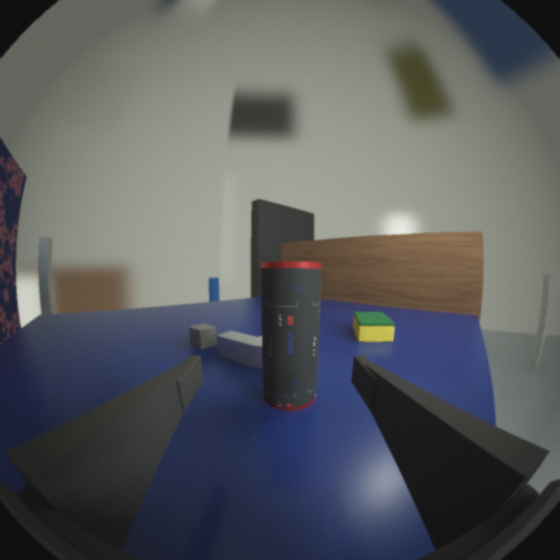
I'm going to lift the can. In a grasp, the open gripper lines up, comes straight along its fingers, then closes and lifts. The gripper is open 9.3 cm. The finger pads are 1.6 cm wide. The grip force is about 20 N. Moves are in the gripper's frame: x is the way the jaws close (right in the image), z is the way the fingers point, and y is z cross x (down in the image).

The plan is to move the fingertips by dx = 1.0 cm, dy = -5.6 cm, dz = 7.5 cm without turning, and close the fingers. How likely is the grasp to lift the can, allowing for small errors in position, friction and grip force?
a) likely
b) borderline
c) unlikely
a
